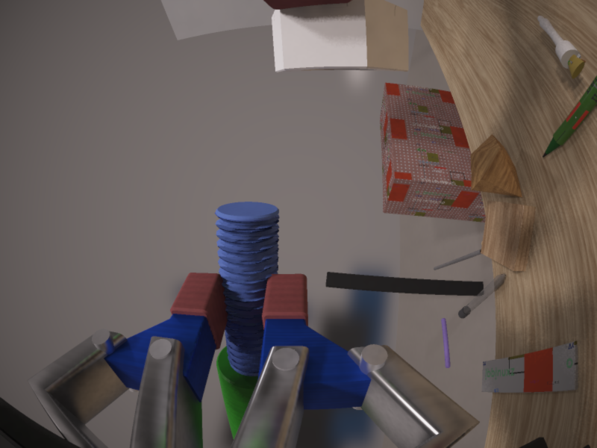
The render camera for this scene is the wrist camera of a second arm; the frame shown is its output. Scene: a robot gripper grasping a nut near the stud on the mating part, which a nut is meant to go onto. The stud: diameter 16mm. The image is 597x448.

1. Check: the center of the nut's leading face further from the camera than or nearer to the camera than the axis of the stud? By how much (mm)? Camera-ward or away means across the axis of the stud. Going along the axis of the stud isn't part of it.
5 mm nearer
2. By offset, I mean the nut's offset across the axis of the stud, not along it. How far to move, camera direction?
5 mm away from the camera.
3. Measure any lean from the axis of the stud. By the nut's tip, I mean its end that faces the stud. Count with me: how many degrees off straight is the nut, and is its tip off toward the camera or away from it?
14 degrees, away from the camera.
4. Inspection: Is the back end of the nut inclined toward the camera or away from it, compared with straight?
The back end is inclined 14° toward the camera.
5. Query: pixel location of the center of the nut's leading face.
(338, 69)
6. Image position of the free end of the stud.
(247, 208)
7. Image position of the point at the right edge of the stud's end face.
(277, 209)
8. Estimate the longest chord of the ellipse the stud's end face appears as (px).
60
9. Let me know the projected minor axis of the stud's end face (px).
15
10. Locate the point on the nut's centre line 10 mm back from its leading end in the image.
(337, 25)
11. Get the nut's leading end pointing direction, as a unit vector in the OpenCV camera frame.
[0.06, 0.86, 0.51]
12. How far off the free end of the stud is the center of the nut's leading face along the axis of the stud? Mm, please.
33 mm
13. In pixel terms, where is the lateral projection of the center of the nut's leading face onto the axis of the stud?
(251, 70)
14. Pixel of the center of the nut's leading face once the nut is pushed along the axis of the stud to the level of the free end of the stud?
(330, 216)
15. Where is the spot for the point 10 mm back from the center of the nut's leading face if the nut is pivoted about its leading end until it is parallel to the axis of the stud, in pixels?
(340, 28)
